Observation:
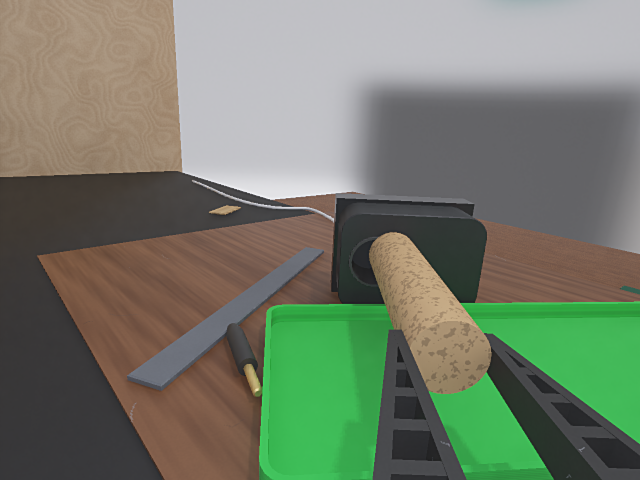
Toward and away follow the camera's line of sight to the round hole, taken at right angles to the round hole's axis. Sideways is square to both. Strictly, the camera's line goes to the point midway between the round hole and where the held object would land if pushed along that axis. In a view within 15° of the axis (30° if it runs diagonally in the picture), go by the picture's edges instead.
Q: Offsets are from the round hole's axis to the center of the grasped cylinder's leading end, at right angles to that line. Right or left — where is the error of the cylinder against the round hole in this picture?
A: Right
